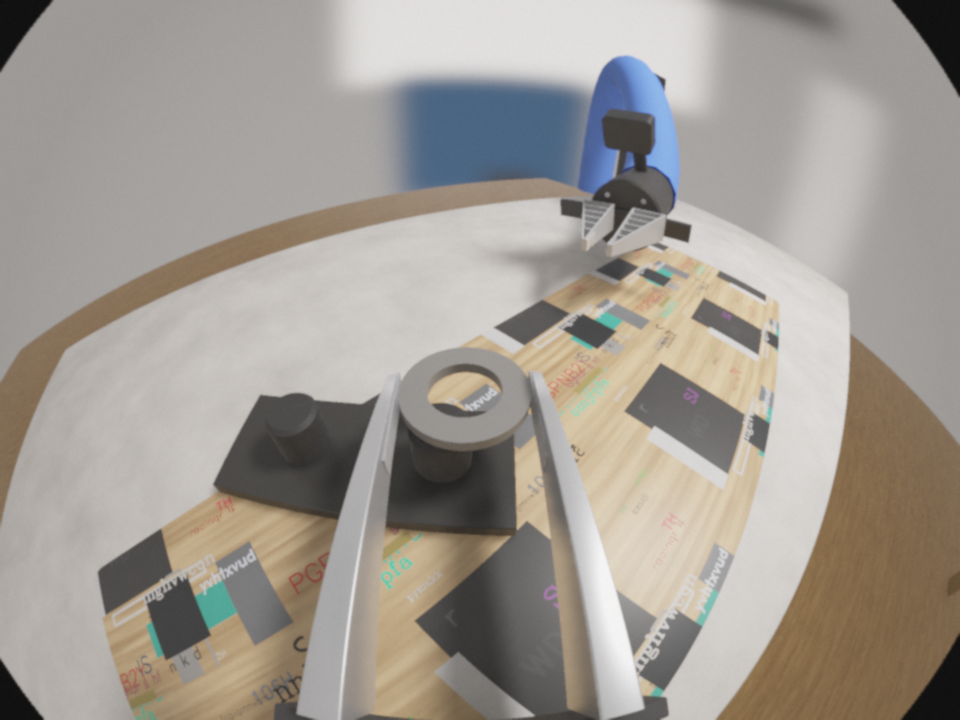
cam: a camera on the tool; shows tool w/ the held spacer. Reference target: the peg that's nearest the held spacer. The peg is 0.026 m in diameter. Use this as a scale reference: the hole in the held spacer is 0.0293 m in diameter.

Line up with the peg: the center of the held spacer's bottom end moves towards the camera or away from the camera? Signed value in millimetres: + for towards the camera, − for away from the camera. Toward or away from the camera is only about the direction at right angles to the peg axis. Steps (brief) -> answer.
Leading end at (464, 397), peg at (439, 423)
Gap along the axis ≈ 6.5 mm
Pushed straight on, it lands at (464, 408)
Its miss has a component of 14.1 px away from the camera
Scale that way ≈ 1.9 px/mm
Offset = 14.1 / 1.9 = 7.4 mm
Final answer: 7.4
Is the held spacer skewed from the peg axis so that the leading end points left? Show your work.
Leading end at (464, 397)
10 mm back along its center line: (464, 379)
If it were straight, that would be at (465, 379)
The difference has a component of 0.9 px left
At about 2.68 px/mm, that's 0.9 / 2.68 = 0.3 mm
Its rear end leans asin(0.3 / 10) = 2° that way, so its leading end points right
Final answer: No
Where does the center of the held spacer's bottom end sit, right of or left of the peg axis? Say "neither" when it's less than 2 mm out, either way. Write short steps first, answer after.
Leading end at (464, 397), peg at (439, 423)
Gap along the axis ≈ 6.5 mm
Pushed straight on, it lands at (464, 408)
Its miss has a component of 25.7 px right
Scale that way ≈ 2.5 px/mm
Offset = 25.7 / 2.5 = 10.3 mm
Final answer: Right
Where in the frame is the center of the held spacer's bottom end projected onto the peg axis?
(438, 412)
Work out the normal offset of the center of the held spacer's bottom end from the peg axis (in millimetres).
12.6 mm
